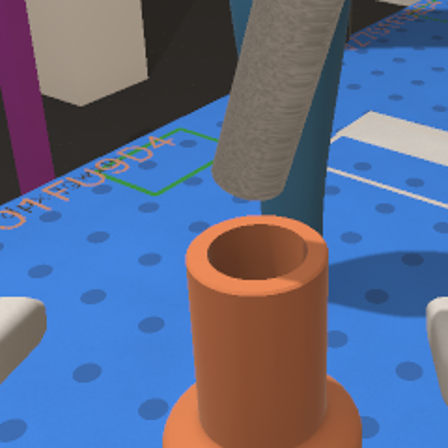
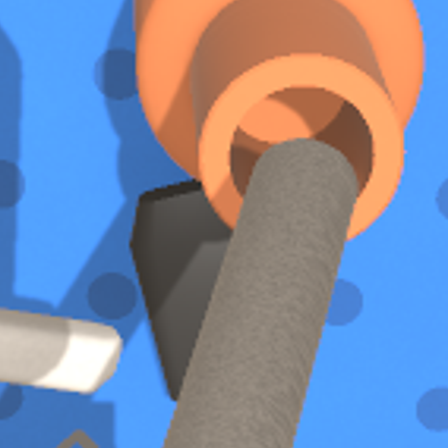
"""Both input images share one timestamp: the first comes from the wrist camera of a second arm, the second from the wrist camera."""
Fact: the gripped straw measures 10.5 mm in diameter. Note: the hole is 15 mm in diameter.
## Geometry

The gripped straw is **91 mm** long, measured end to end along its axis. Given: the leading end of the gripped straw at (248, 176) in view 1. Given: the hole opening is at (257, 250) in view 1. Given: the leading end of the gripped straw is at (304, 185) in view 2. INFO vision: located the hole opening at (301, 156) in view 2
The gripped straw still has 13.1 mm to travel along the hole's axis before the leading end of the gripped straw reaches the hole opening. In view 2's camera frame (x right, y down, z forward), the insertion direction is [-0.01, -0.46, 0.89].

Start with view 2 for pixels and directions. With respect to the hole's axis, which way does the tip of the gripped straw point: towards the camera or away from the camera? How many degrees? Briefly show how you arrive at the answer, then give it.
Tip at (304, 185)
30 mm back along its center line: (254, 356)
If it were straight, that would be at (329, 291)
The difference has a component of 51.4 px away from the camera
At about 10.68 px/mm, that's 51.4 / 10.68 = 4.8 mm
Its rear end leans asin(4.8 / 30) = 9° that way, so its tip points towards the camera
Final answer: 9° towards
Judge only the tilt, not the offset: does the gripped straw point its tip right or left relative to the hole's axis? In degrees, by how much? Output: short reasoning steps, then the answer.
Tip at (304, 185)
30 mm back along its center line: (254, 356)
If it were straight, that would be at (329, 291)
The difference has a component of 88.3 px left
At about 11.53 px/mm, that's 88.3 / 11.53 = 7.7 mm
Its rear end leans asin(7.7 / 30) = 15° that way, so its tip points right
Final answer: 15° right
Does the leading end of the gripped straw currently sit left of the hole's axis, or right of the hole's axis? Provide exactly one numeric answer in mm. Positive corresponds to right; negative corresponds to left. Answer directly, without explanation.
-0.4
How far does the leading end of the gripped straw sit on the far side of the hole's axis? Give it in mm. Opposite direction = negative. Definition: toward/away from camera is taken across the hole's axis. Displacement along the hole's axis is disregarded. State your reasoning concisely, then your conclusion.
View 2: tip at (304, 185), hole at (301, 156)
View 1: tip at (248, 176), hole at (257, 250)
Let g be the gap along the axis, d the offset away from view 2's camera, and s the offset to the right in view 2
s ≈ -0.4 mm
In view 2 it looks 2.8 mm out along the axis: 0.3 g + 0.95 d = 2.8
In view 1 it looks 10.5 mm out along the axis: 0.83 g + 0.21 d + 0.51 s = 10.5
Solving: g = 13.2 mm, d = -1.2 mm
Final answer: -1.2
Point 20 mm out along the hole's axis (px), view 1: (253, 129)
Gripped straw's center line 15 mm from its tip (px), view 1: (273, 87)
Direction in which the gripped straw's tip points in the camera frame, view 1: [-0.29, 0.77, 0.56]
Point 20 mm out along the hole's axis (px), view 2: (316, 218)
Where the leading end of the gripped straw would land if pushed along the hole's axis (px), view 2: (295, 147)
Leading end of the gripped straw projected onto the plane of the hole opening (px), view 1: (251, 254)
